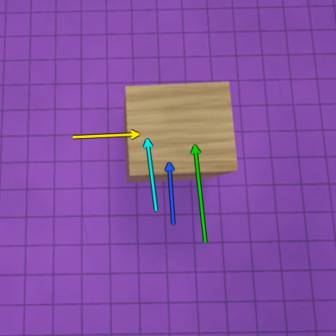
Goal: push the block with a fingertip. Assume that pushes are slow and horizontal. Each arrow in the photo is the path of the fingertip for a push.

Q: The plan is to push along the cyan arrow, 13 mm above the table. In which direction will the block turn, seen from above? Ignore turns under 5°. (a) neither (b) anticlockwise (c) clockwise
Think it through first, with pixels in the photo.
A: The push goes from (156, 210) to (147, 140).
In the photo, it goes mostly up.
The center of mass is at (171, 138). Projected to the push's height, it's at (167, 143).
The push's line passes left of the center of mass.
Pushing up, left of the center of mass, turns it clockwise.
Answer: c
